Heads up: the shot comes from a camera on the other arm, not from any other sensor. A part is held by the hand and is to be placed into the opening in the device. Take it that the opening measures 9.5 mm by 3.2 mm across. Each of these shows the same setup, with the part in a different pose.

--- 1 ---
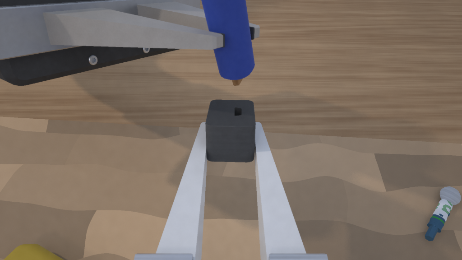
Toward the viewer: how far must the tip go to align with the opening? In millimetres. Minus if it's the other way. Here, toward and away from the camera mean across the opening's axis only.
4.7
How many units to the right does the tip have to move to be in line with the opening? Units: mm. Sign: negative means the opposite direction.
-0.4
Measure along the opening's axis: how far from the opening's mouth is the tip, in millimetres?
13.0 mm

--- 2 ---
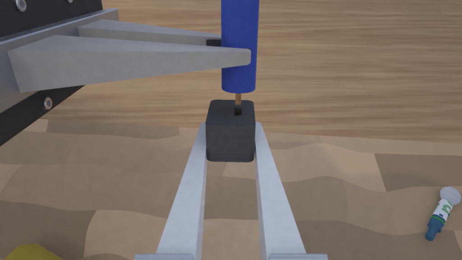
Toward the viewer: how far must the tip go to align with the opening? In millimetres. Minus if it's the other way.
0.0
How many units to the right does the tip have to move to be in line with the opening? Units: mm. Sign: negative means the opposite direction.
0.0
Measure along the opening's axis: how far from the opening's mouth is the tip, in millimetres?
4.8 mm

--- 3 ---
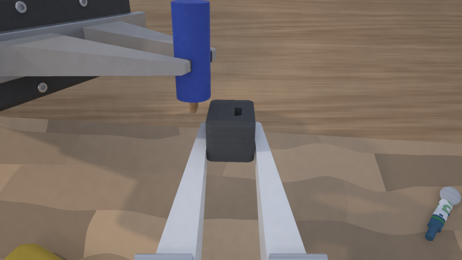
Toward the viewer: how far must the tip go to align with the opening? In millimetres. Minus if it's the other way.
1.0
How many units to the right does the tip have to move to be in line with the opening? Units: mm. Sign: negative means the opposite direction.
19.6
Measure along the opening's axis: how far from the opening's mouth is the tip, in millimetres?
0.5 mm
